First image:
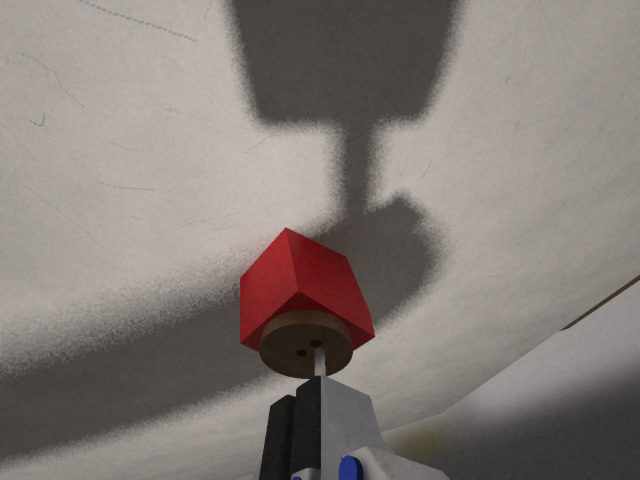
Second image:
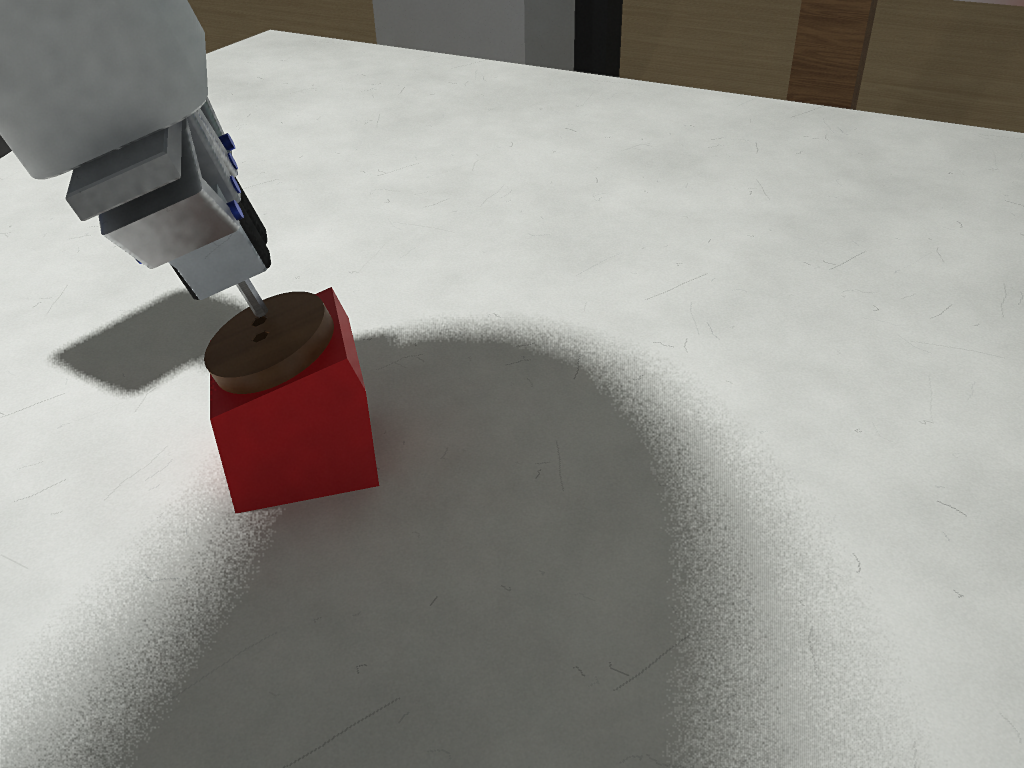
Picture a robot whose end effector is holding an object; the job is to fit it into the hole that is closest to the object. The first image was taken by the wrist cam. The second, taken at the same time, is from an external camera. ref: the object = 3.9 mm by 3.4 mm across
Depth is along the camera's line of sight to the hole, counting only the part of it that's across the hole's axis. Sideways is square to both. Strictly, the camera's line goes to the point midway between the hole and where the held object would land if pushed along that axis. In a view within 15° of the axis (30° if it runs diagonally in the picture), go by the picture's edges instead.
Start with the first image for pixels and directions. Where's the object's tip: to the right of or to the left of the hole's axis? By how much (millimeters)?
1.4 mm right
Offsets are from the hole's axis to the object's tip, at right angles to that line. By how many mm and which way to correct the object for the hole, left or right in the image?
1.4 mm left
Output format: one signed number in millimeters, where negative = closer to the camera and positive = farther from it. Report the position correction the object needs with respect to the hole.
-1.1
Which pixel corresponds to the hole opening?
(315, 344)
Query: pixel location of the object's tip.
(319, 349)
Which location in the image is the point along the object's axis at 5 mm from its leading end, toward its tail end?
(319, 363)
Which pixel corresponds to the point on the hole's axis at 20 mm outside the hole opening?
(314, 405)
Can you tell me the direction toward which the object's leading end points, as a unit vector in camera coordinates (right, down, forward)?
[0.00, -0.54, 0.84]
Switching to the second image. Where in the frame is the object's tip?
(262, 313)
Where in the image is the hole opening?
(259, 320)
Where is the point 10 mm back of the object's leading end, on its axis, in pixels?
(244, 285)
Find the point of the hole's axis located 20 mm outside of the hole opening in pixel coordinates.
(222, 262)
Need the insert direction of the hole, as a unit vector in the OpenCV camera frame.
[0.31, 0.73, 0.61]
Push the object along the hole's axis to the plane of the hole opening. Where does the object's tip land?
(265, 318)
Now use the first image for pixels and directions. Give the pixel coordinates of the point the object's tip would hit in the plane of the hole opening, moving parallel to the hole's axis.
(319, 345)
